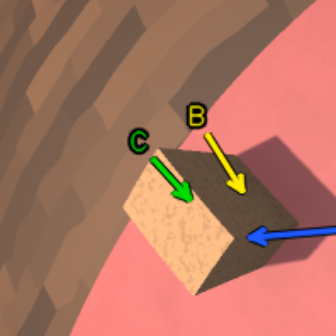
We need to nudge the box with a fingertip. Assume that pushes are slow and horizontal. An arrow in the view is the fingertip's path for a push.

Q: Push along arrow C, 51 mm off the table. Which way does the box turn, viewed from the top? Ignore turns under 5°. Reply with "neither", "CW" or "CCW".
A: neither
